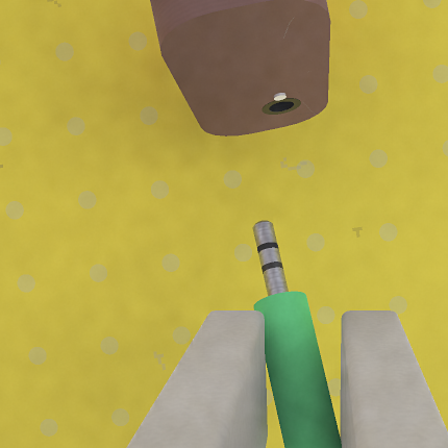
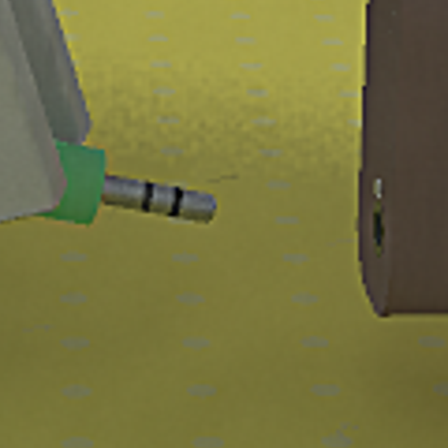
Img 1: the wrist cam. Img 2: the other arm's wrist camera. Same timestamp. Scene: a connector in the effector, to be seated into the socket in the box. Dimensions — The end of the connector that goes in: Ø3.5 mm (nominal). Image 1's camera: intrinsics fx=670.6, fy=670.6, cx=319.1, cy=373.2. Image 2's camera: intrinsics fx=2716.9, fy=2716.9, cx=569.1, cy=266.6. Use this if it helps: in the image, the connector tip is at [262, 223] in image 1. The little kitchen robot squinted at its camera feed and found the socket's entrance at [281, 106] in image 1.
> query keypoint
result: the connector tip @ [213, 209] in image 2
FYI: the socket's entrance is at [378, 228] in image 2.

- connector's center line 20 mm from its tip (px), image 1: [287, 335]
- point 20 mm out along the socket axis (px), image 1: [305, 224]
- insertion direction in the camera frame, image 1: [-0.20, -0.98, -0.04]
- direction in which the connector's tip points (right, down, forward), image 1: [-0.23, -0.96, 0.18]
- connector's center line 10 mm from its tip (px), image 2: [129, 193]
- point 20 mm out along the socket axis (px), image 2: [206, 231]
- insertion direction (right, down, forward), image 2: [0.97, -0.02, 0.24]
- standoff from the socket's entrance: 18.4 mm
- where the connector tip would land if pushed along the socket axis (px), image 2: [368, 207]
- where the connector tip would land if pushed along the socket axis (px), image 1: [239, 114]

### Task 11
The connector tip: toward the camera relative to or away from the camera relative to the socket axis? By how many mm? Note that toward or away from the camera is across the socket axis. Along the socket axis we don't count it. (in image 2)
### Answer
away, 6.7 mm

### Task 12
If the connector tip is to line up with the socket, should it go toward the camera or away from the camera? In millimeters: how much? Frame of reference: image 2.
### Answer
toward, 6.7 mm

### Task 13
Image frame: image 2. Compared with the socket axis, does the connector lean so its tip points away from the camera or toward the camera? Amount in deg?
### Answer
away, 6°

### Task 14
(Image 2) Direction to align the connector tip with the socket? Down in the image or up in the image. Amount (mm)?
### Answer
down, 2.5 mm

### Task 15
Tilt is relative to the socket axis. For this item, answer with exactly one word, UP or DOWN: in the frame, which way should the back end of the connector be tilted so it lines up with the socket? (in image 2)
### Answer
DOWN

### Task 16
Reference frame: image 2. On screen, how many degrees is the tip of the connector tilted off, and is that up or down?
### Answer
11°, down

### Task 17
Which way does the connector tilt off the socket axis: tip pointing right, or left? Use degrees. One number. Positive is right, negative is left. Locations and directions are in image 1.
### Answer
-2
